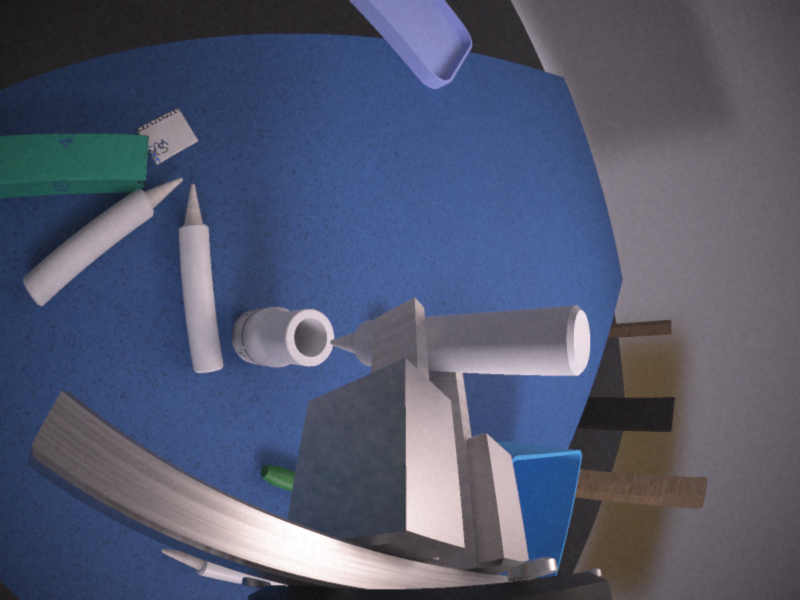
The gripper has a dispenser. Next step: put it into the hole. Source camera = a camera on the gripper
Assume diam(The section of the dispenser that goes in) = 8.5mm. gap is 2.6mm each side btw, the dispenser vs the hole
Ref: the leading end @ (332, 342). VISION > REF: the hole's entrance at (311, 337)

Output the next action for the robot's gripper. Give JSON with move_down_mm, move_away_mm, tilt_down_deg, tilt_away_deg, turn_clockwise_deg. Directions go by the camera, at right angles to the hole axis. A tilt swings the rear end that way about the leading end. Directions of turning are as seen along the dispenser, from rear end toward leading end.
{"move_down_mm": -1.5, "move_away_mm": -1.2, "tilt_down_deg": 0, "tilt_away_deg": 0, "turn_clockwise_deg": 0}

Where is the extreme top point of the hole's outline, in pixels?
(311, 318)

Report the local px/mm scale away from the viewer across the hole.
2.4

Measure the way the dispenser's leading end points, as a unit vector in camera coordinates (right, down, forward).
[-0.71, 0.09, 0.69]

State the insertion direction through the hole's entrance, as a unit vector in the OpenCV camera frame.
[-0.71, 0.09, 0.69]

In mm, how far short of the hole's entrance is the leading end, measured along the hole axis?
11.3 mm

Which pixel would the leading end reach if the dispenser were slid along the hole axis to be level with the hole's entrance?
(314, 341)

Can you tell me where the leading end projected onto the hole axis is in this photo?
(329, 337)

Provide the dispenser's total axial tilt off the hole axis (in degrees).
0.0 degrees
